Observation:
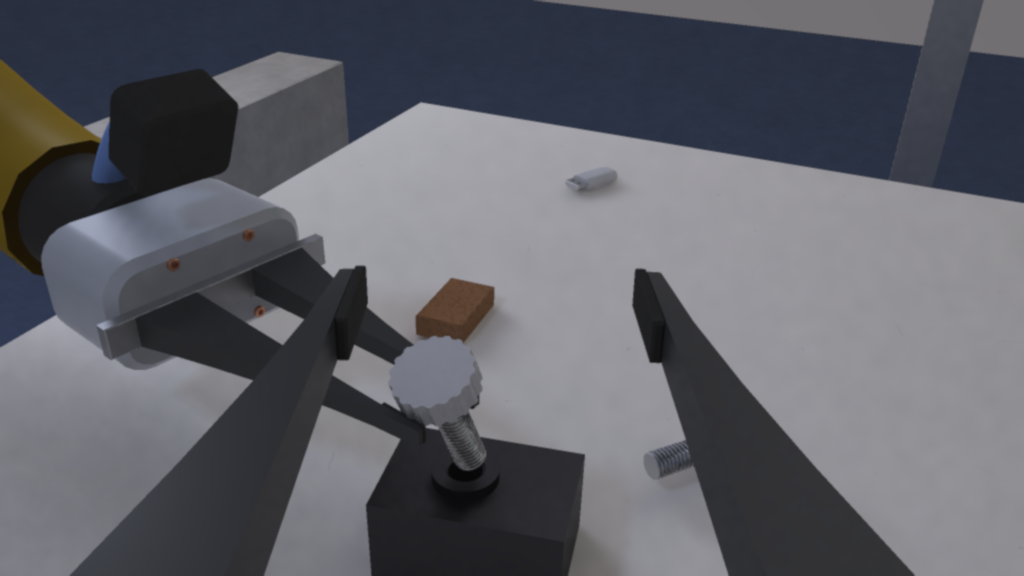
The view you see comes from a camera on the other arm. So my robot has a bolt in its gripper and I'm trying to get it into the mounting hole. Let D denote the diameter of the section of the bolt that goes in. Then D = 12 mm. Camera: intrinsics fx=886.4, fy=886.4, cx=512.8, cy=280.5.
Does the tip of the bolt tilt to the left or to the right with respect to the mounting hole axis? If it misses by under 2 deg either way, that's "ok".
right
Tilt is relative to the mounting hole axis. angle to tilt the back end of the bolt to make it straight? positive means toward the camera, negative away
-16°
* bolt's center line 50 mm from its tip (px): (432, 372)
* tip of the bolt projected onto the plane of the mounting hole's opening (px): (470, 470)
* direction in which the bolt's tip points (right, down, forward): [0.21, 0.68, 0.71]
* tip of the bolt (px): (470, 456)
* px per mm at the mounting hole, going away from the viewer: 1.9
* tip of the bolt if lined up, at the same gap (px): (465, 453)
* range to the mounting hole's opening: 33.0 cm
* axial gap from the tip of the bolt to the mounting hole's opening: 7 mm
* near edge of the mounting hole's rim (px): (465, 479)
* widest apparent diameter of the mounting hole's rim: 35 px
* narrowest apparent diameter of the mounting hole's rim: 24 px
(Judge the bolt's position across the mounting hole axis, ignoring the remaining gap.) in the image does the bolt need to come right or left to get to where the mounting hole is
left
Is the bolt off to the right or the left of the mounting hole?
It's off to the right.
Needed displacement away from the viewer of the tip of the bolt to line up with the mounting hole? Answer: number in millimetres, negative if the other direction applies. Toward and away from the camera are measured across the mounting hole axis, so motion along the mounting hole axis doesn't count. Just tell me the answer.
2
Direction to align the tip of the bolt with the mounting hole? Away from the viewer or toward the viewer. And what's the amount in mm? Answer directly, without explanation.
away, 2 mm
